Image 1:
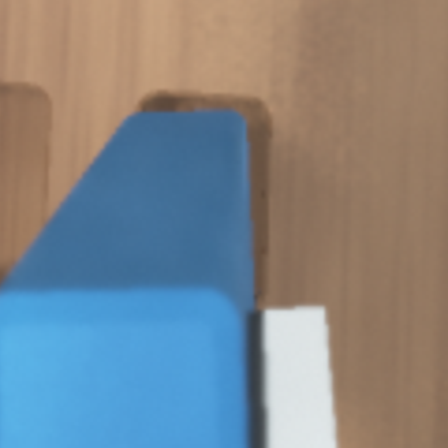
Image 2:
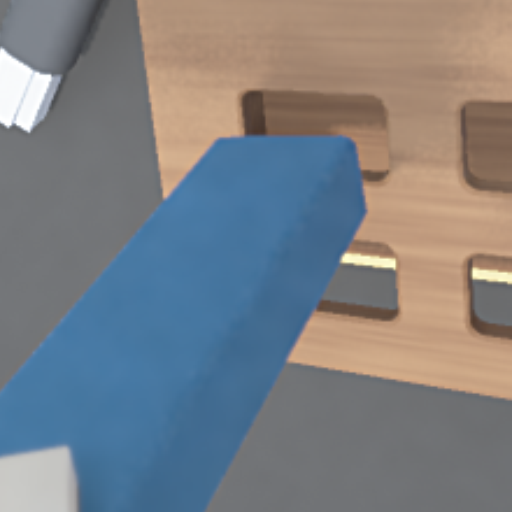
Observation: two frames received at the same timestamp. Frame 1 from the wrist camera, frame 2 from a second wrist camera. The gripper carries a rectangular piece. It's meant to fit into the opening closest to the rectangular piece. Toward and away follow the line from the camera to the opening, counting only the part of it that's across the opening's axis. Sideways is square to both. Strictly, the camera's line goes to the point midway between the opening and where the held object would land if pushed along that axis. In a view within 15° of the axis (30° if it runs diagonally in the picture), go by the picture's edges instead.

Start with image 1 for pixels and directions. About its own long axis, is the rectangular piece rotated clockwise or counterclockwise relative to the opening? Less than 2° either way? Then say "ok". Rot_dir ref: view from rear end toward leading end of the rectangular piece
Counterclockwise

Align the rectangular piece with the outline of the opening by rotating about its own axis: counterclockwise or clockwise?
Clockwise

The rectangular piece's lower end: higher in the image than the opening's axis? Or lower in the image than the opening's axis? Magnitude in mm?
0 mm

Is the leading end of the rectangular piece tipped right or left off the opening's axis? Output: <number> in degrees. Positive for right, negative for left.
0

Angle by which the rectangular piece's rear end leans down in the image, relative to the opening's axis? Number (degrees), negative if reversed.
0
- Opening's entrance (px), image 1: (199, 201)
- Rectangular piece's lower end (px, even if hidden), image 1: (187, 215)
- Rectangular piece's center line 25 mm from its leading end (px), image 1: (176, 260)
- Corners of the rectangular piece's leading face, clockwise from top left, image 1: (133, 124), (234, 121), (242, 308), (140, 310)
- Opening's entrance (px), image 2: (312, 137)
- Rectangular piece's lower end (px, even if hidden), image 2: (291, 174)
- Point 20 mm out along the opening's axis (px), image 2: (266, 202)
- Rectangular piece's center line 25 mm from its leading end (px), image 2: (226, 267)
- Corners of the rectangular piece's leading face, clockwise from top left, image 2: (224, 141), (349, 140), (360, 208), (237, 205)
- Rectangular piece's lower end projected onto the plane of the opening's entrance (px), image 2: (312, 142)
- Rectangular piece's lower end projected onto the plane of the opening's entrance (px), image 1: (191, 200)

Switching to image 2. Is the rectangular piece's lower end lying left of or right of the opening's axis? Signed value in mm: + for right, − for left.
0
